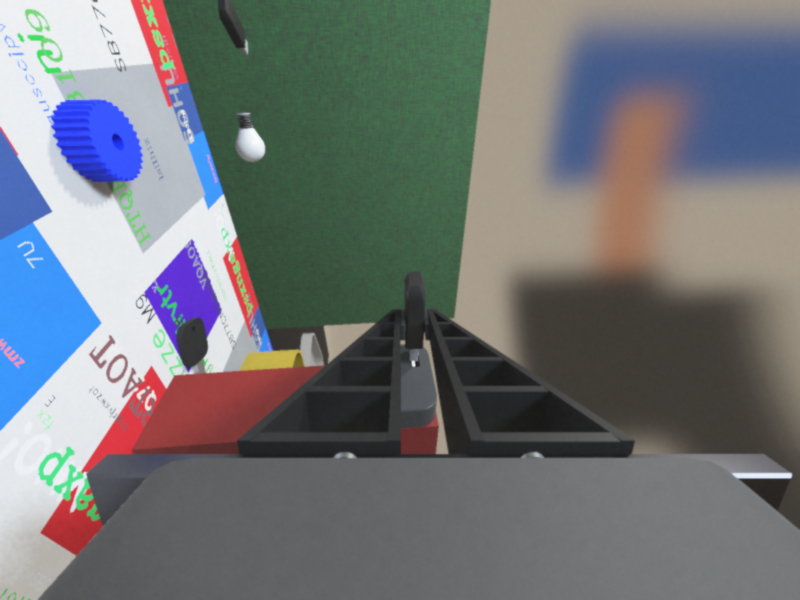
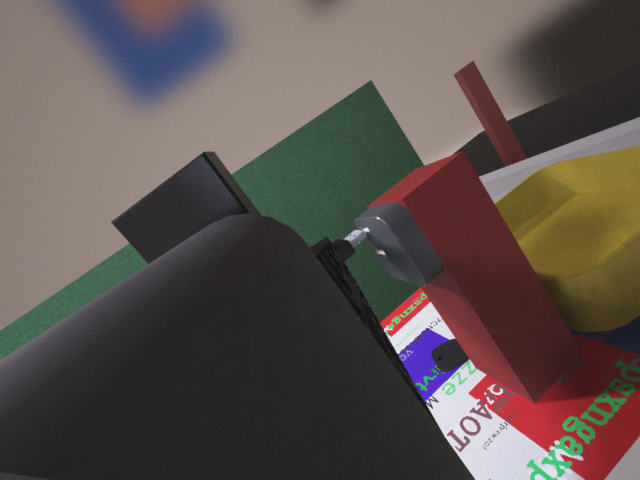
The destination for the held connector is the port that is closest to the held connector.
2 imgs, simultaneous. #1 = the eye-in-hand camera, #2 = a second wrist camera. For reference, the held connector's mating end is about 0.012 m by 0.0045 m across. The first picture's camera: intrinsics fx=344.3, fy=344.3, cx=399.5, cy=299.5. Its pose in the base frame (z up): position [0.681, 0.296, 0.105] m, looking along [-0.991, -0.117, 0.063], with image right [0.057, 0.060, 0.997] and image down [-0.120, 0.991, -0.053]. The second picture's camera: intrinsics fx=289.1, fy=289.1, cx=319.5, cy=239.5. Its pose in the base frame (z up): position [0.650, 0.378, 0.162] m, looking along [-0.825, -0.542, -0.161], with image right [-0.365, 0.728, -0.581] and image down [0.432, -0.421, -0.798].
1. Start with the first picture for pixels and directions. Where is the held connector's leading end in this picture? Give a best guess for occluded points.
(413, 352)
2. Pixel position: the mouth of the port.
(414, 358)
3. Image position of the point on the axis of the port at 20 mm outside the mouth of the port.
(415, 330)
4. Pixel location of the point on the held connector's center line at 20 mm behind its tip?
(414, 326)
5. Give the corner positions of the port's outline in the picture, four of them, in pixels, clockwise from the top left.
(408, 350), (417, 350), (420, 366), (411, 367)
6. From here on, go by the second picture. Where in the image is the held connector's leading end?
(361, 232)
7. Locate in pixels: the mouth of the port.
(364, 230)
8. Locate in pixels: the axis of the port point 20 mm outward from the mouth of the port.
(339, 250)
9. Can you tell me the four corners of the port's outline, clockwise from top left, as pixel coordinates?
(358, 227), (366, 226), (371, 233), (363, 233)
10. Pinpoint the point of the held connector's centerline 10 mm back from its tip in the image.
(349, 242)
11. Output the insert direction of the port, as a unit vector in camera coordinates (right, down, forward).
[0.78, -0.60, 0.17]
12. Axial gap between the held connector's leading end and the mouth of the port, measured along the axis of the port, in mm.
2.2 mm
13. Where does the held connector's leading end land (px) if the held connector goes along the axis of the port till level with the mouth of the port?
(363, 230)
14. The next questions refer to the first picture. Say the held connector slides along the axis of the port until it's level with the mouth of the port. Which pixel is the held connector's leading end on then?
(413, 355)
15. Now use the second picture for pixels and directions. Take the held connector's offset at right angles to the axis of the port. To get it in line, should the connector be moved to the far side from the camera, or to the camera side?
To the camera side, 2.0 mm.
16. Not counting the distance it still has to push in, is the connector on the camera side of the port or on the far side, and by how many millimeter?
On the far side, 2.0 mm.
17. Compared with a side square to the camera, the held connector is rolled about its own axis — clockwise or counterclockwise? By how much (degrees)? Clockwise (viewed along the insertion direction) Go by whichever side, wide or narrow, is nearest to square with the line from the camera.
Clockwise, 19 deg
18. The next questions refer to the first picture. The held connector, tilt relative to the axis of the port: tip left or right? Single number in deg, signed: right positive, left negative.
0
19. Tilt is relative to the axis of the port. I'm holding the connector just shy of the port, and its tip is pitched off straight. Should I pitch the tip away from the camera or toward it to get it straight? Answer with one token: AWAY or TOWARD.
TOWARD
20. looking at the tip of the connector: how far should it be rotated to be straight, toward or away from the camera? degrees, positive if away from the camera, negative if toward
-3°
